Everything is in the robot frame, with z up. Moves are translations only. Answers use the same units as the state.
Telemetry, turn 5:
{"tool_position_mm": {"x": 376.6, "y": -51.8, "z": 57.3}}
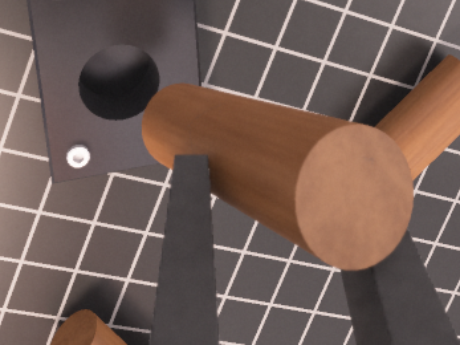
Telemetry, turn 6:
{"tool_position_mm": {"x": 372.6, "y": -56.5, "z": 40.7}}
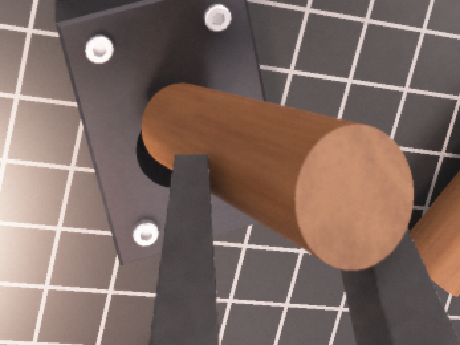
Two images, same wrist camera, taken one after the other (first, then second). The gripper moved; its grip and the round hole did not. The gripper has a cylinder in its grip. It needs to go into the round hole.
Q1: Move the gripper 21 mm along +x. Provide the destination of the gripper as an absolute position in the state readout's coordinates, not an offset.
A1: {"x": 393.6, "y": -56.5, "z": 40.7}
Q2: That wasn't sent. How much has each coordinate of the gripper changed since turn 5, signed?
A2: {"x": -4.0, "y": -4.7, "z": -16.6}
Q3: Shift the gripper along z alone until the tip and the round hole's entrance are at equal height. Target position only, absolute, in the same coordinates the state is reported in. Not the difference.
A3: {"x": 372.6, "y": -56.5, "z": 37.5}
